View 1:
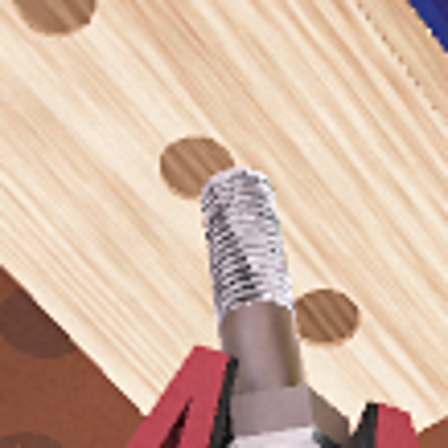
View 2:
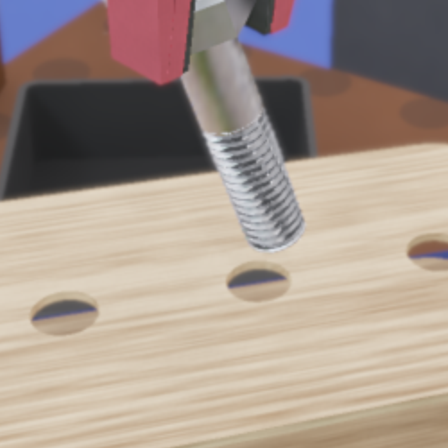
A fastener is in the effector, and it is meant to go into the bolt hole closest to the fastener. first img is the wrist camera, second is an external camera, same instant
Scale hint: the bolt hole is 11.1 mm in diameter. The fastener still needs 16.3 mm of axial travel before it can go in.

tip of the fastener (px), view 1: (236, 192)
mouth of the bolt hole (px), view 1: (197, 169)
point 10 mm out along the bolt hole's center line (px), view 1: (192, 204)
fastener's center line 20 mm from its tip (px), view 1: (253, 301)
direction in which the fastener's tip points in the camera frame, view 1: [-0.21, -0.68, 0.70]
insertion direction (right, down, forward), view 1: [-0.08, -0.49, 0.87]
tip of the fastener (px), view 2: (276, 233)
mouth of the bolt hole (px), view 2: (258, 281)
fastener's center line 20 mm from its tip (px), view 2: (239, 135)
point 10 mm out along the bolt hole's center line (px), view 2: (258, 233)
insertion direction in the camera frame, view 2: [-0.06, 0.86, 0.51]
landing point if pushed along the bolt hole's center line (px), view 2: (276, 312)
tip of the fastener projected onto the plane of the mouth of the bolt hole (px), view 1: (242, 134)
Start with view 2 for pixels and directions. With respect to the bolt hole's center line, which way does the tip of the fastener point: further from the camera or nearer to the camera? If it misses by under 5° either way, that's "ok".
ok
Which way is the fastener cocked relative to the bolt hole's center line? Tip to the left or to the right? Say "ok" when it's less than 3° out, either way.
right
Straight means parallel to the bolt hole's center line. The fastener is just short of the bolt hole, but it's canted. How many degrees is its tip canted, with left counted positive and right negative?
-16°
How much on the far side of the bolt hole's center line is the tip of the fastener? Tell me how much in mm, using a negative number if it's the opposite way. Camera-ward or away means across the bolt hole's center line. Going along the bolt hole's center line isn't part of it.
-8.2
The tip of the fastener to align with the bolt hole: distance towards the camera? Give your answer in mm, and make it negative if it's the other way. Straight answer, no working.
-8.2
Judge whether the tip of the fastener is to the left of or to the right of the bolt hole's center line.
right
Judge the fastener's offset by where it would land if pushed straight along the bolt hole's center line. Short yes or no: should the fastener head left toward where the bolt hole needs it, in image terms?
Yes
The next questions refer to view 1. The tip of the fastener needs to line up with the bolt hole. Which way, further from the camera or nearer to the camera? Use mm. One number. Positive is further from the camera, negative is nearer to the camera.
6.5
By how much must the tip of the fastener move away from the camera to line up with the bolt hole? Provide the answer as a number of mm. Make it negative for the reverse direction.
6.5
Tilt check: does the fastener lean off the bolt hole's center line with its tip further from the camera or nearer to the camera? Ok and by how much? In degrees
13° nearer
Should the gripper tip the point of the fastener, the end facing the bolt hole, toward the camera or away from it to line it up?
Away from it
